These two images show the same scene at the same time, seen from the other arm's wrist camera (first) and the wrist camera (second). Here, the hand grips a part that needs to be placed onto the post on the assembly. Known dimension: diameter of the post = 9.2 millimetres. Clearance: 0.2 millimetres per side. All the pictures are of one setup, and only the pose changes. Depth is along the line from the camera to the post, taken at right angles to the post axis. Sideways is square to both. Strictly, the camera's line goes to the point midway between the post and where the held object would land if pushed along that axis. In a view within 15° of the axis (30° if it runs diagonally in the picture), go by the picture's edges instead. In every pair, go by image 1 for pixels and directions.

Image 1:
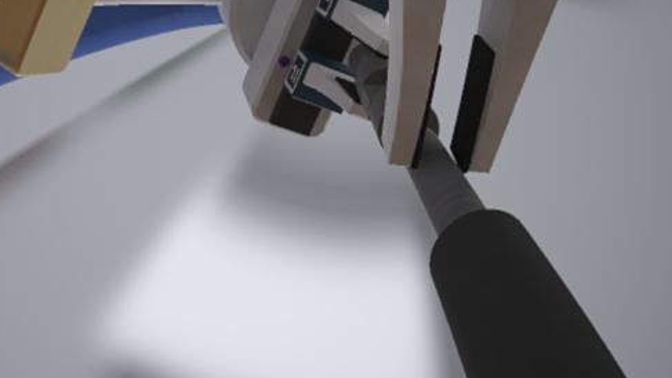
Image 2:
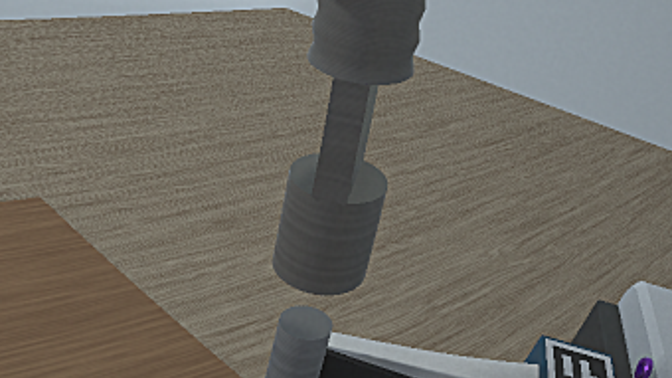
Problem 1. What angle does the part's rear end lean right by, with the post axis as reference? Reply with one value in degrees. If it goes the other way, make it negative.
0
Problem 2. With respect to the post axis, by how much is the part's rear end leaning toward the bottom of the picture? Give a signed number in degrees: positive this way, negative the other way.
0
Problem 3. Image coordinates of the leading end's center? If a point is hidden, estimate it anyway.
(409, 130)
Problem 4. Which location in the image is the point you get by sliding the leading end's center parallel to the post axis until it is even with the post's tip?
(418, 146)

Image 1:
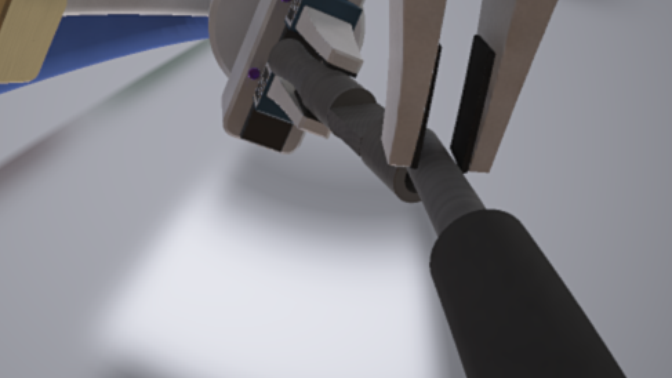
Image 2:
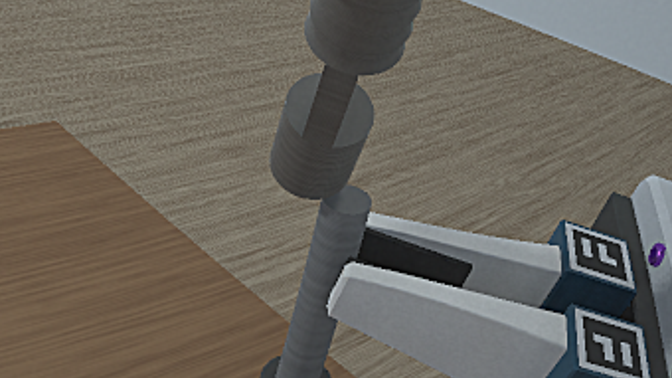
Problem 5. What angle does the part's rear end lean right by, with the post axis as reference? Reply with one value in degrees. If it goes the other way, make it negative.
-14
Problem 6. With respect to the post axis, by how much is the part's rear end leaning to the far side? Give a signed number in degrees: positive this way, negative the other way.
-19
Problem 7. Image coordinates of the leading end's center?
(422, 175)
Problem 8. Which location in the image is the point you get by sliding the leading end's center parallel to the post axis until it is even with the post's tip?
(425, 181)
